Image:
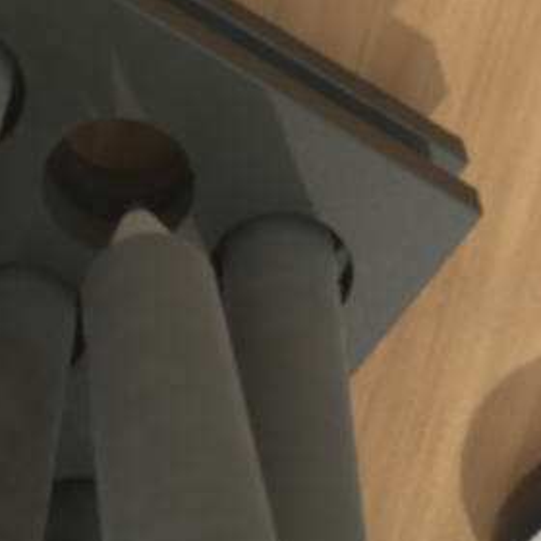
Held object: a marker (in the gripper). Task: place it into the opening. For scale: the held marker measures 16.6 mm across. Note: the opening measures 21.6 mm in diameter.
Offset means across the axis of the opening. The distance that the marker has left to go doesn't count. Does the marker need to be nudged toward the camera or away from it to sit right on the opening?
Away from it
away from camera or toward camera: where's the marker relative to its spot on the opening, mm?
toward camera, 0.9 mm
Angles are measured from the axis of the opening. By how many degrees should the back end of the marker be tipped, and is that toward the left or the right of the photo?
7°, toward the left.
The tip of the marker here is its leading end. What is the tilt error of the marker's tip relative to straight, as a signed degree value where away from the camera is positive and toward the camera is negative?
+3°
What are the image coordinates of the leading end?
(135, 207)
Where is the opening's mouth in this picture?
(118, 186)
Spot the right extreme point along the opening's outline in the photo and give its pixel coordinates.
(195, 193)
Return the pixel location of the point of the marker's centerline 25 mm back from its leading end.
(150, 302)
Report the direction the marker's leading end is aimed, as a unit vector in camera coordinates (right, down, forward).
[-0.21, -0.34, 0.91]
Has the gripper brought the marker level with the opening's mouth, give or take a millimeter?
No
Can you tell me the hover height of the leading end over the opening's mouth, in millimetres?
7.2
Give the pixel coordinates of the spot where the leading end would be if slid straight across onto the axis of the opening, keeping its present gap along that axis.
(115, 212)
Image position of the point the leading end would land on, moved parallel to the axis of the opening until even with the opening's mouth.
(138, 182)
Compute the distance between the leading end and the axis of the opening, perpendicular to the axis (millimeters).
2.8
